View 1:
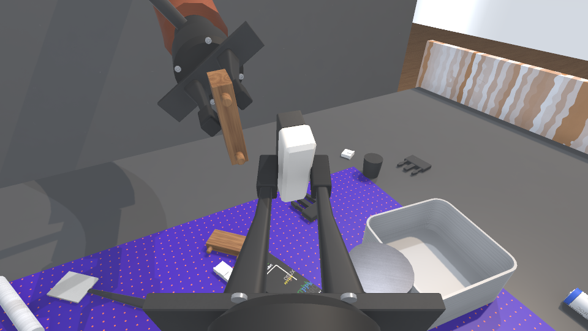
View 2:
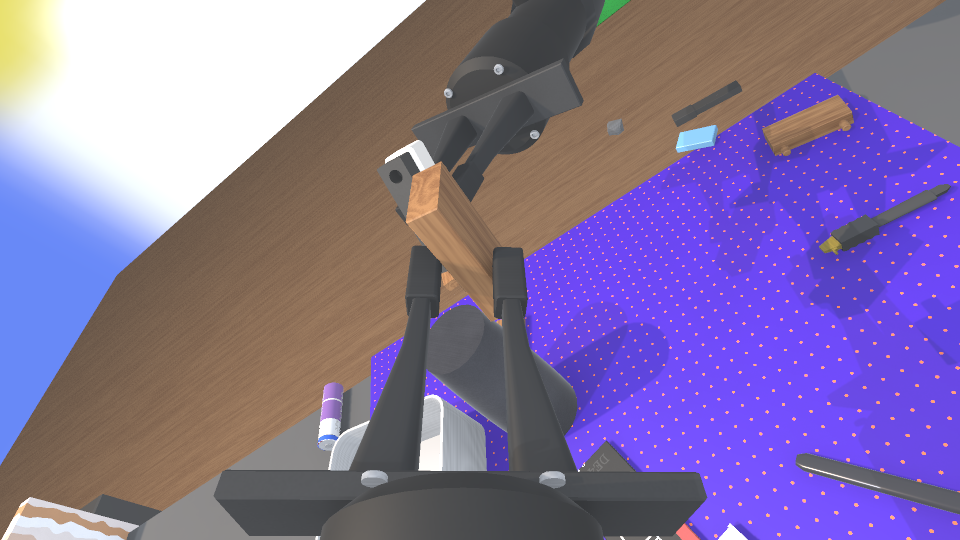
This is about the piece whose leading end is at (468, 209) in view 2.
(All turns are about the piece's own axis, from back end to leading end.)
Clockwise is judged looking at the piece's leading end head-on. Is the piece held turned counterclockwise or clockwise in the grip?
clockwise
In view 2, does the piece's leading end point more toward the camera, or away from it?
away
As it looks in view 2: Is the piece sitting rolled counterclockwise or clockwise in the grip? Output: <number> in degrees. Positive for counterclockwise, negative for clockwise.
31
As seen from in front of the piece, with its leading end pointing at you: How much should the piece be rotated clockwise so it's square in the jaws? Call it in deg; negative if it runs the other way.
-31
